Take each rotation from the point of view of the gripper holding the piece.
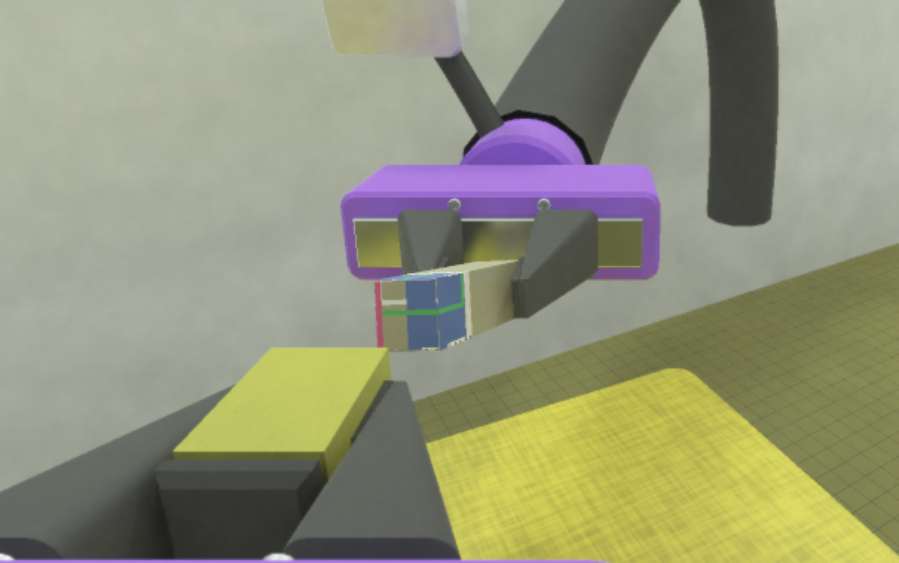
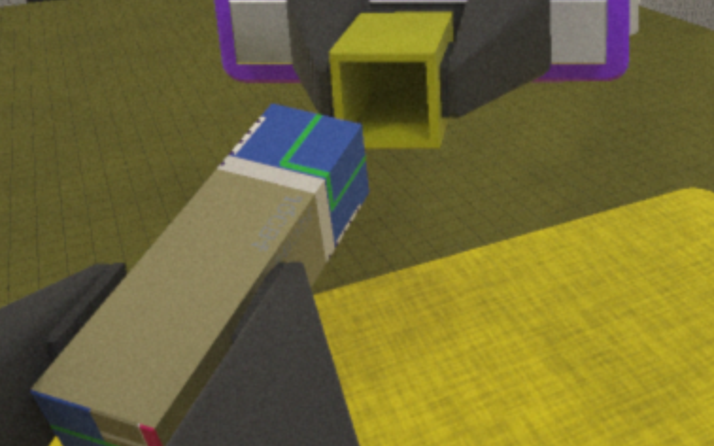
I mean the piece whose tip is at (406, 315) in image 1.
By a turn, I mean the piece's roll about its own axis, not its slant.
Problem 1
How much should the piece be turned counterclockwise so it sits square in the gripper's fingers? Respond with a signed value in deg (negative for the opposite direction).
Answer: +4
